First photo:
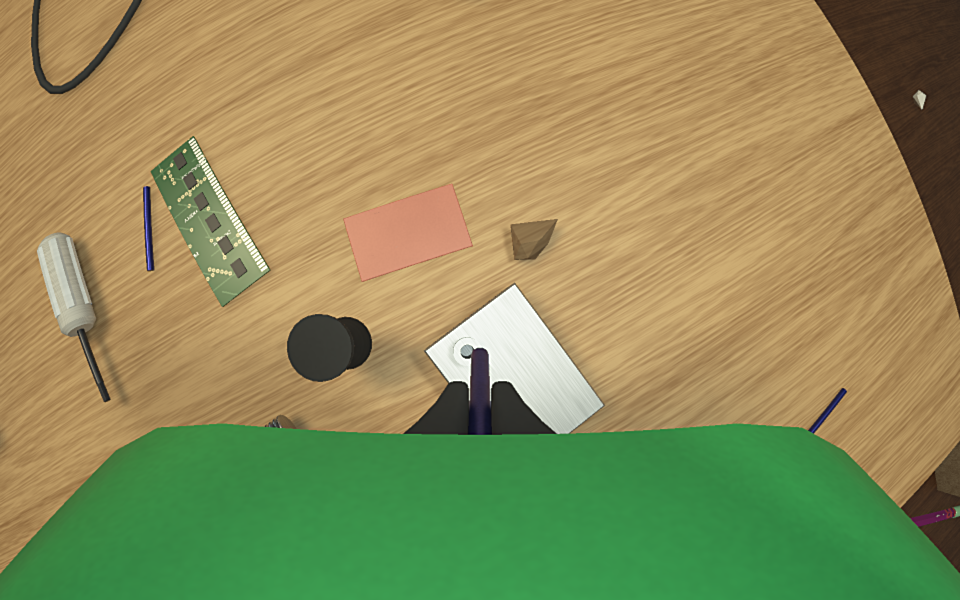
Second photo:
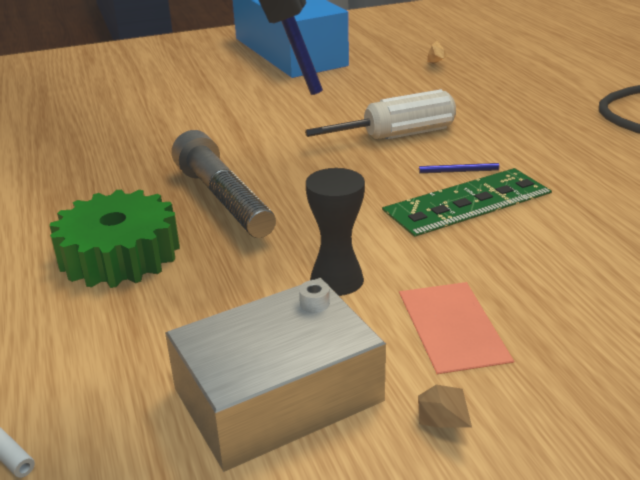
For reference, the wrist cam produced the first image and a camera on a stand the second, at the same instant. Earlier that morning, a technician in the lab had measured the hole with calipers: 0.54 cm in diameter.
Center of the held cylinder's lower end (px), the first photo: (480, 355)
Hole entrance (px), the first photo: (467, 351)
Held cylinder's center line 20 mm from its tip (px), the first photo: (480, 394)
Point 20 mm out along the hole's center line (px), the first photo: (469, 354)
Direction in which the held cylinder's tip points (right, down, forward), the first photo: [0.00, -0.30, 0.95]
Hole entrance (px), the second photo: (314, 288)
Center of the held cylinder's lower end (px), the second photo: (316, 92)
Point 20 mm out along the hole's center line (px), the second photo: (312, 244)
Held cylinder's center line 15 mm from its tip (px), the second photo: (299, 48)
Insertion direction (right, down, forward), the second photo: [0.02, 0.84, 0.54]
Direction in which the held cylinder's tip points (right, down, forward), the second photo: [0.36, 0.83, 0.42]
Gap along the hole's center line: 78.2 mm
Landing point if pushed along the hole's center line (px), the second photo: (322, 289)
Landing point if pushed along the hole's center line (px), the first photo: (468, 343)
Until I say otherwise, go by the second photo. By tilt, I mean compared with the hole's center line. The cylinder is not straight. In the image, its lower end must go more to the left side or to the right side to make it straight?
left
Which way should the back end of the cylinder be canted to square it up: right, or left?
It should be canted right.
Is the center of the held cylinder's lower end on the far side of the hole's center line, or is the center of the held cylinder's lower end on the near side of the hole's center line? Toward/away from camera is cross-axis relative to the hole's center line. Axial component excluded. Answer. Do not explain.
Near side
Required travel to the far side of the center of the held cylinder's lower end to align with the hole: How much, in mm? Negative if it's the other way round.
0.8
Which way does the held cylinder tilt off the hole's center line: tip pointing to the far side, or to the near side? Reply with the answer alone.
Near side
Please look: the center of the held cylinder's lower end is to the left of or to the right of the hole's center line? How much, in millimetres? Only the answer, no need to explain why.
3.2 mm right
